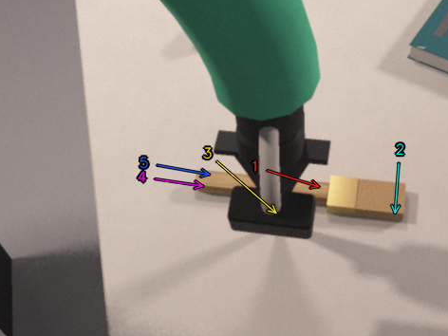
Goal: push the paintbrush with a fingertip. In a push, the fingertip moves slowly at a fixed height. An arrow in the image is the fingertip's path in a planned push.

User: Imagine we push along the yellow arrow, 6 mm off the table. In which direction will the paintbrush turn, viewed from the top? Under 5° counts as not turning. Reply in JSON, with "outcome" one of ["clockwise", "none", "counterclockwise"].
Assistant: {"outcome": "counterclockwise"}
